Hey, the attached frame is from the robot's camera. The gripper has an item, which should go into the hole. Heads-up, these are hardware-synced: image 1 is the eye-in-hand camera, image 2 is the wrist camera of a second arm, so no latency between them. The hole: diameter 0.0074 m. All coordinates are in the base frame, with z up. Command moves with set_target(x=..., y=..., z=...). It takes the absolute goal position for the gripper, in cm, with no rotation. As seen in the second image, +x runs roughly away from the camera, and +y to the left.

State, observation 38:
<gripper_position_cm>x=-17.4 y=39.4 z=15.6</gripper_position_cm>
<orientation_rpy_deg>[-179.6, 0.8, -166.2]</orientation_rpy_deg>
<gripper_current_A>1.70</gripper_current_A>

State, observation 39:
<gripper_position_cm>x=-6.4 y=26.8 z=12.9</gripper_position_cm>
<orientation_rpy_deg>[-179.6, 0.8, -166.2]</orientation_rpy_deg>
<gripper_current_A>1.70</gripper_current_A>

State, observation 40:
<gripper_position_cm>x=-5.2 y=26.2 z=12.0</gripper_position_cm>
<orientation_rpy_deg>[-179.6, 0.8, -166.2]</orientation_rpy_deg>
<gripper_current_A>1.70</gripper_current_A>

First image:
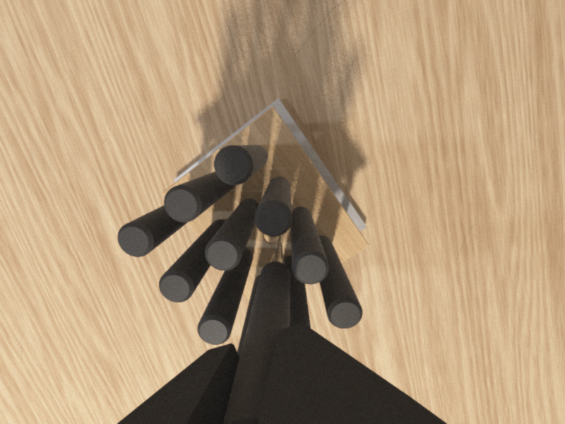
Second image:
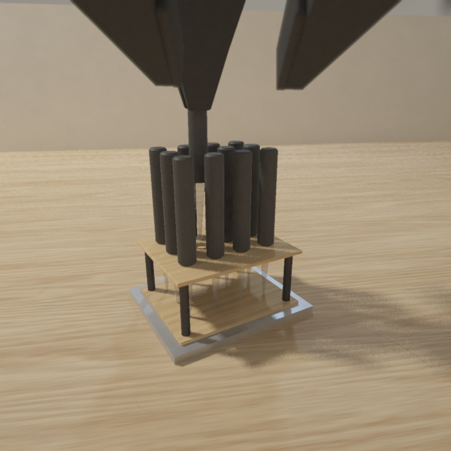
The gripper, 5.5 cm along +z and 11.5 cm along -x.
set_target(x=-16.7, y=26.2, z=17.5)

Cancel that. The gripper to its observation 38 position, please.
set_target(x=-17.4, y=39.4, z=15.6)
